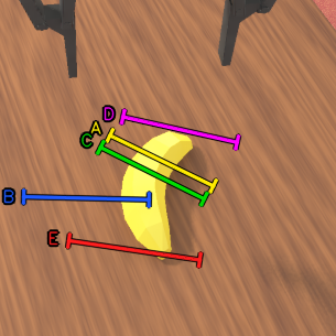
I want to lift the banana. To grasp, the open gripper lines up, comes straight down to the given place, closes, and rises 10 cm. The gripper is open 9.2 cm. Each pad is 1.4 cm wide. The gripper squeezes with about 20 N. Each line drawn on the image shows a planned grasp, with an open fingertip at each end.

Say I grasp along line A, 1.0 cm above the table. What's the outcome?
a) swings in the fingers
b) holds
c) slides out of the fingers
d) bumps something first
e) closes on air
b
